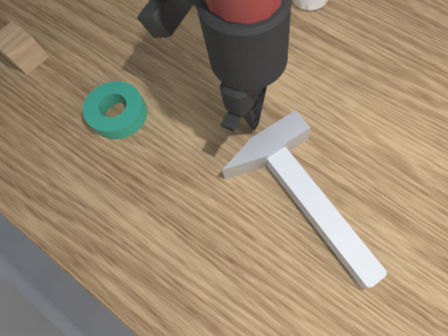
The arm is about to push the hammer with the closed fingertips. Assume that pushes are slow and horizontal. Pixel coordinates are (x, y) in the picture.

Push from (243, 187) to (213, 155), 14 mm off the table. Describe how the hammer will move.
It slides, and turns clockwise by about 25° (seen from above).
